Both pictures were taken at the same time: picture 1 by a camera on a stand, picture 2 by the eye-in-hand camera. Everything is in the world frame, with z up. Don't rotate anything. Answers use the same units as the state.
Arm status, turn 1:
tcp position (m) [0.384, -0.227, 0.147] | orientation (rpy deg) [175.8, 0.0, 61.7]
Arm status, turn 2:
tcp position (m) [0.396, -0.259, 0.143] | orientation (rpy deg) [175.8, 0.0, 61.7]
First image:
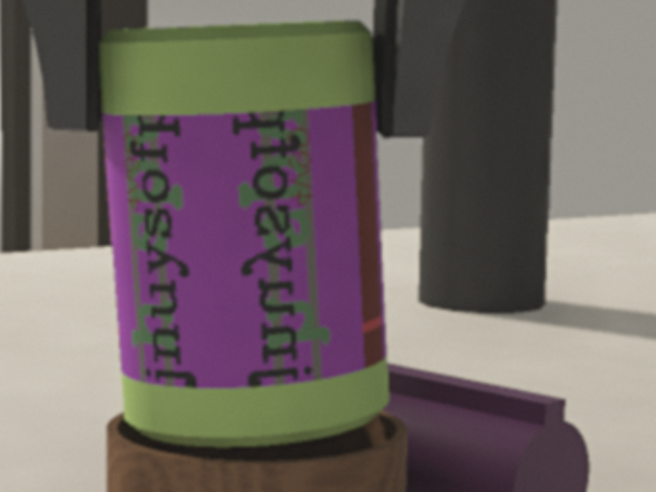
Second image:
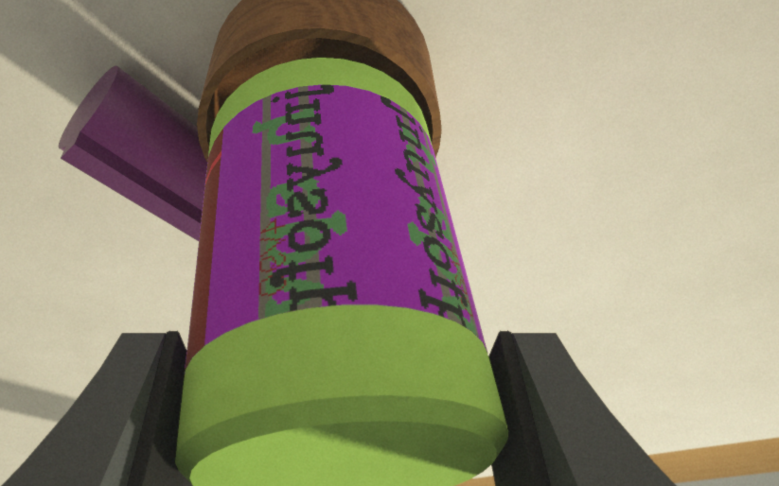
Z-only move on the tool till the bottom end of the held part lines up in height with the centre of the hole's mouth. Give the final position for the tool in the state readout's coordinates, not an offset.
[0.396, -0.259, 0.141]
